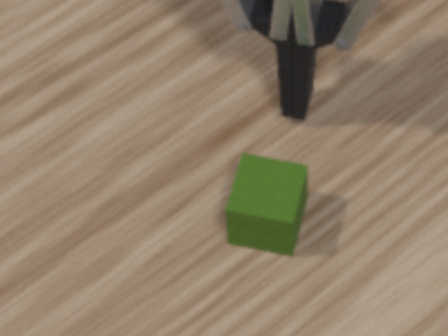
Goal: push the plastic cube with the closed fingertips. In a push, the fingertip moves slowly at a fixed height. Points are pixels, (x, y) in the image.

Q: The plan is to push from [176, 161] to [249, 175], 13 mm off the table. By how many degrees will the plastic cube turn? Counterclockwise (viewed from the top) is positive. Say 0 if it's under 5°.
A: -9
